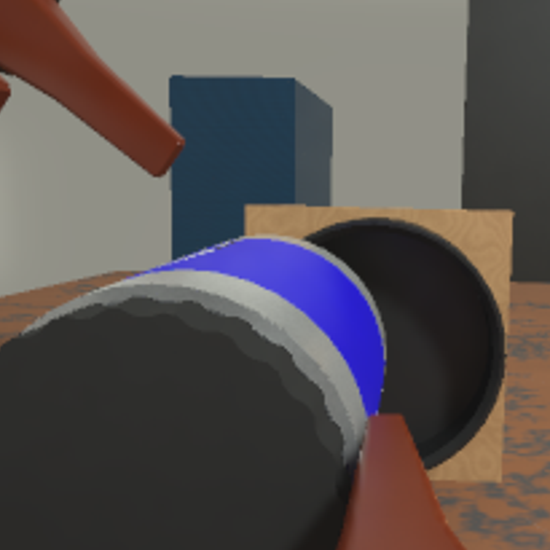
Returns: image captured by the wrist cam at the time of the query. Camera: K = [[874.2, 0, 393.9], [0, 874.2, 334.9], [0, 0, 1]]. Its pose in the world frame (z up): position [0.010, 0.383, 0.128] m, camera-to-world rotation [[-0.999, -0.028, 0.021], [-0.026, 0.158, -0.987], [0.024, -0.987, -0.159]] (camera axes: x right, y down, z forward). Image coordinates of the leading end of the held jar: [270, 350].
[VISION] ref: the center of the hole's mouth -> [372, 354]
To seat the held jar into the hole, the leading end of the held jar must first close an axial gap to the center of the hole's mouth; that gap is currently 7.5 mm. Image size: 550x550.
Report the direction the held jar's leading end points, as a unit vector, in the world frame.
[0.00, -1.00, 0.03]
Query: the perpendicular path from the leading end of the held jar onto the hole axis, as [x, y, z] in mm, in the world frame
[-27.3, 0.0, -1.6]
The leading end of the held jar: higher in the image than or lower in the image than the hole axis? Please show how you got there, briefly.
Leading end at [270, 350], hole at [372, 354]
Gap along the axis ≈ 7.5 mm
Pushed straight in, it lands at [275, 345]
Its miss has a component of 8.0 px up in the image
Scale that way ≈ 3.51 px/mm
Offset = 8.0 / 3.51 = 2.3 mm
Answer: Higher
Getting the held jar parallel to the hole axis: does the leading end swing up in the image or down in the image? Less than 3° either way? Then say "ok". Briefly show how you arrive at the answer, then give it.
Leading end at [270, 350]
50 mm back along its center line: [232, 397]
If it were straight, that would be at [232, 390]
The difference has a component of 6.6 px down in the image
At about 4.53 px/mm, that's 6.6 / 4.53 = 1.5 mm
Its back end leans asin(1.5 / 50) = 2° that way, so its leading end points up in the image
Answer: ok
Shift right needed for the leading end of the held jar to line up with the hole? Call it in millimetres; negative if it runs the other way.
27.3
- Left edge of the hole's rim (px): [251, 353]
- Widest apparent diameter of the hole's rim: 242 px
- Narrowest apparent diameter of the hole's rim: 237 px
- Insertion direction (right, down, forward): [0.03, -0.16, 0.99]
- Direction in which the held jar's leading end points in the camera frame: [0.03, -0.19, 0.98]
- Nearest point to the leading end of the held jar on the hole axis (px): [370, 359]
